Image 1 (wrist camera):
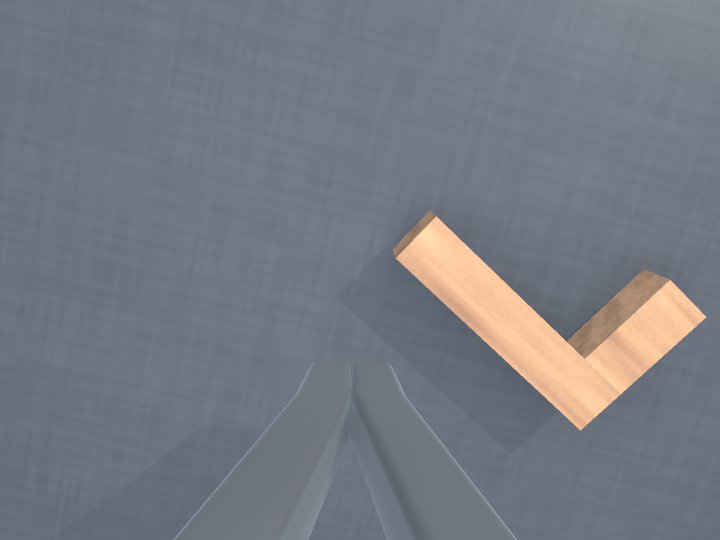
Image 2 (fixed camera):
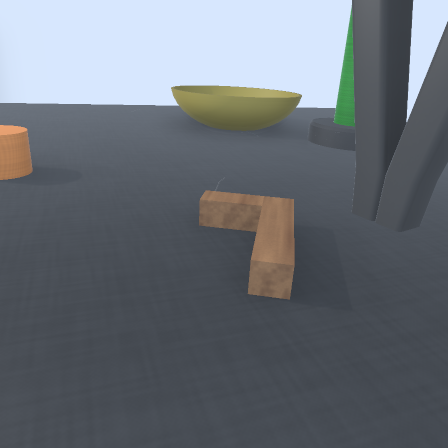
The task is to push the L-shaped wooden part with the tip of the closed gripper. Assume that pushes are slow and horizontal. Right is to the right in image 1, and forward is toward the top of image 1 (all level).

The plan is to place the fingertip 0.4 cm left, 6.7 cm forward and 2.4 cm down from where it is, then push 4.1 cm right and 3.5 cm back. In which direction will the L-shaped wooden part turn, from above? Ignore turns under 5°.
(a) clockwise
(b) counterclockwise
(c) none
c
